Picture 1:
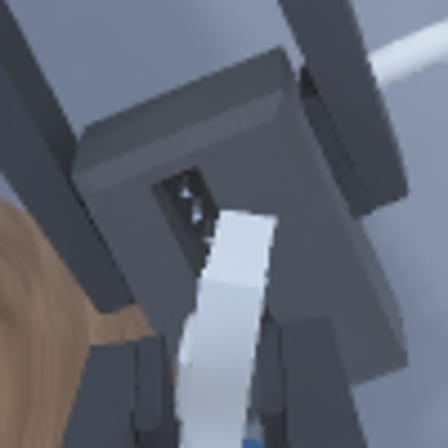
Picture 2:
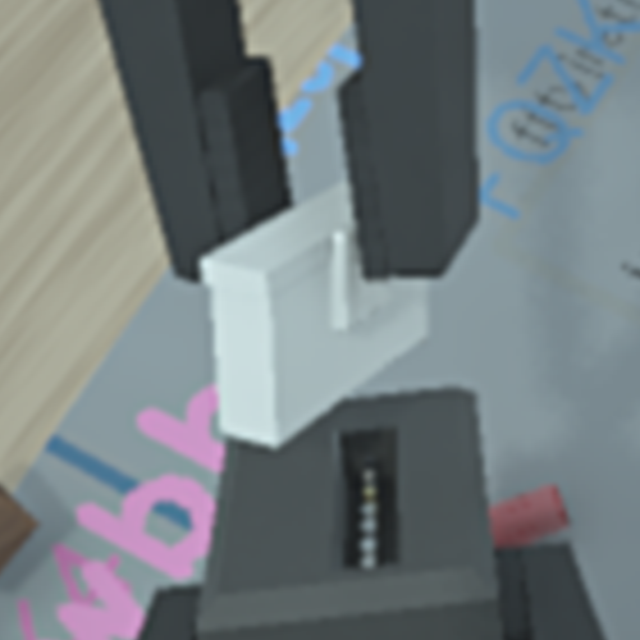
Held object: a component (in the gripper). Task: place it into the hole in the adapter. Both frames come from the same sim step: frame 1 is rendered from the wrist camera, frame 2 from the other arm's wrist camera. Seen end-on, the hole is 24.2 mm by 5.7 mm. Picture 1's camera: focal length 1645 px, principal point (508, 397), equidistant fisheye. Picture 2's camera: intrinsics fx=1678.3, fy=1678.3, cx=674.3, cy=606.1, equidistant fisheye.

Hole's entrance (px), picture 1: (219, 268)
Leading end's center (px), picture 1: (234, 313)
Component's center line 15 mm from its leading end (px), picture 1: (217, 394)
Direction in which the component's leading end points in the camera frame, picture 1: [-0.03, -0.56, 0.83]
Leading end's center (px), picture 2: (329, 383)
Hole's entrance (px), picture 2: (366, 493)
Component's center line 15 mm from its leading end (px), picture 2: (325, 218)
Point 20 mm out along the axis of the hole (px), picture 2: (337, 285)
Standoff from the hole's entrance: 10.9 mm
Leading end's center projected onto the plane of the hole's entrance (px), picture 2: (345, 493)
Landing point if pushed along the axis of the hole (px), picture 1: (235, 265)
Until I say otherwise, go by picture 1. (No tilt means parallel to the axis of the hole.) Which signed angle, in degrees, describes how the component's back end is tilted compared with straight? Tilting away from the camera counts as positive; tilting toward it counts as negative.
+3°
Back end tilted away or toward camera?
away
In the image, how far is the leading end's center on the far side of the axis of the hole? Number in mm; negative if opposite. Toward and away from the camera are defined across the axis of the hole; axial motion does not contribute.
-0.5
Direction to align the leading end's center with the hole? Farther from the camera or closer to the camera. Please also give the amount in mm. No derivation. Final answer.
Farther, 0.5 mm
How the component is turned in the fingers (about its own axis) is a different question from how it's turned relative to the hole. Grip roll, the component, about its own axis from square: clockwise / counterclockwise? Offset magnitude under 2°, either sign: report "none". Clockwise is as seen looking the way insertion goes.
Clockwise
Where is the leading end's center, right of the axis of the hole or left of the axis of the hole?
Right
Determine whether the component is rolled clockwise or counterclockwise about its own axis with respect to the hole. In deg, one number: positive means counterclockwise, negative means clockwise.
-31
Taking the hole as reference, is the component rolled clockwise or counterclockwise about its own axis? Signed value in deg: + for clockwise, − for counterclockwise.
31
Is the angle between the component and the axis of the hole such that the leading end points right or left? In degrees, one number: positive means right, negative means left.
5
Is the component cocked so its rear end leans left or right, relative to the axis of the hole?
Left
